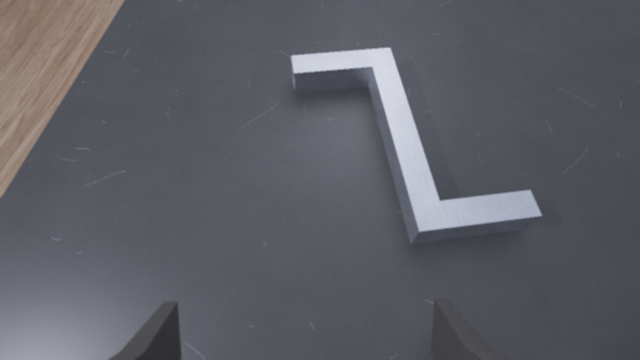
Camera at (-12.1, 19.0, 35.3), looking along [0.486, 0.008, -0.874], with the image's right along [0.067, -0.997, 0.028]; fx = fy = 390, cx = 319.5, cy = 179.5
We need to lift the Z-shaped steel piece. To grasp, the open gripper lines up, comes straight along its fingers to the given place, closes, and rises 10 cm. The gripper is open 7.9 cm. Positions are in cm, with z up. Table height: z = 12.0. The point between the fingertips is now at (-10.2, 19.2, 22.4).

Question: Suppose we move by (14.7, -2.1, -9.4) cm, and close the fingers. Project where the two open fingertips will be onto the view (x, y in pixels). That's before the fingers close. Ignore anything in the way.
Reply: (298, 131) and (409, 131)

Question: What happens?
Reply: A finger hits the Z-shaped steel piece on the way in.

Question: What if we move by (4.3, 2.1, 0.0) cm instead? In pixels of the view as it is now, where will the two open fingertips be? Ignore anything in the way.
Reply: (150, 201) and (367, 201)

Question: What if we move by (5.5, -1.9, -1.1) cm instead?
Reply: (266, 192) and (459, 191)

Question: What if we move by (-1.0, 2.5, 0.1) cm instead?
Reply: (87, 358) and (354, 354)

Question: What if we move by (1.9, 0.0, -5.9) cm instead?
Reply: (226, 306) and (395, 304)

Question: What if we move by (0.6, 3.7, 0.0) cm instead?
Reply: (68, 301) and (317, 298)

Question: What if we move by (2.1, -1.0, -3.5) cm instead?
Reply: (240, 290) and (429, 288)
